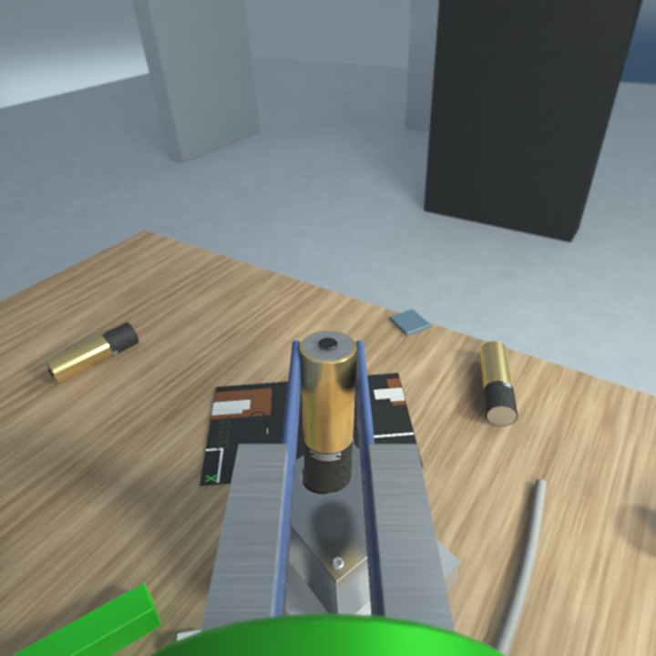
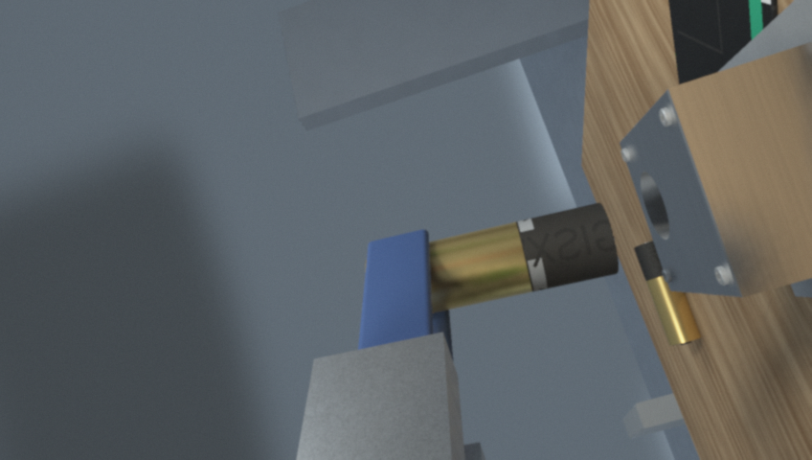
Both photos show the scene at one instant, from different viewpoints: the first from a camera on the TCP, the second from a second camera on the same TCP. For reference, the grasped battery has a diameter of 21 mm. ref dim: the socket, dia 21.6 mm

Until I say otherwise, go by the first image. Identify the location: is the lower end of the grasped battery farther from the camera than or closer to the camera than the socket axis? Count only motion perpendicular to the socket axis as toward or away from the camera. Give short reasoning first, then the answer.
The first image: tip at (327, 474), socket at (322, 475)
The second image: tip at (608, 237), socket at (654, 205)
Let g be the gap along the axis, d the offset away from the first image's camera, and s the offset to the right in the first image
s ≈ 2.4 mm
In the first image it looks 0.1 mm out along the axis: 0.6 g + 0.8 d - 0.01 s = 0.1
In the second image it looks 14.3 mm out along the axis: 0.97 g + 0.21 d - 0.13 s = 14.3
Solving: g = 17.9 mm, d = -13.3 mm
Final answer: Closer

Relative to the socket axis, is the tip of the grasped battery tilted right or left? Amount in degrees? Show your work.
Tip at (327, 474)
50 mm back along its center line: (327, 387)
If it were straight, that would be at (322, 393)
The difference has a component of 6.4 px right
At about 2.58 px/mm, that's 6.4 / 2.58 = 2.5 mm
Its rear end leans asin(2.5 / 50) = 3° that way, so its tip points left
Final answer: 3 degrees left

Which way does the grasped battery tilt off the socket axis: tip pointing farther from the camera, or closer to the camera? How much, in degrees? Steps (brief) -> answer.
Tip at (327, 474)
50 mm back along its center line: (327, 387)
If it were straight, that would be at (322, 393)
The difference has a component of 5.7 px farther from the camera
At about 1.81 px/mm, that's 5.7 / 1.81 = 3.1 mm
Its rear end leans asin(3.1 / 50) = 4° that way, so its tip points closer to the camera
Final answer: 4 degrees closer
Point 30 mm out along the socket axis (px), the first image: (319, 433)
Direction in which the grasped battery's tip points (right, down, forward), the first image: [0.00, 0.84, 0.55]
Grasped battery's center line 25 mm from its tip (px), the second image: (522, 257)
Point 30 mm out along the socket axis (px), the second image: (558, 235)
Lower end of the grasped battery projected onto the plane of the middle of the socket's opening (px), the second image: (671, 218)
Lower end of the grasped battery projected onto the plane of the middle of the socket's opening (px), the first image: (329, 498)

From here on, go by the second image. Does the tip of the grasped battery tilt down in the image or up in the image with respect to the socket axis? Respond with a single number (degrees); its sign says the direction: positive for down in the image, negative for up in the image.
4
